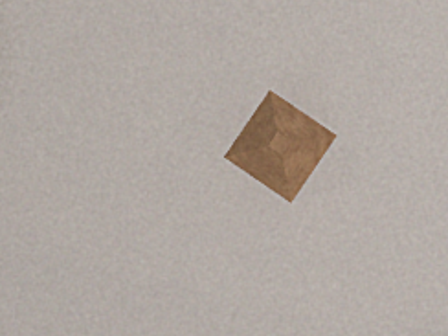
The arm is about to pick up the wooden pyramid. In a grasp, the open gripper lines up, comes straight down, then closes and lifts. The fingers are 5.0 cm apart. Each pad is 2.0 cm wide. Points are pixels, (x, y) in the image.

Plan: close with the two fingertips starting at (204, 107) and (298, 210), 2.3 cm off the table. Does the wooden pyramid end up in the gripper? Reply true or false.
false
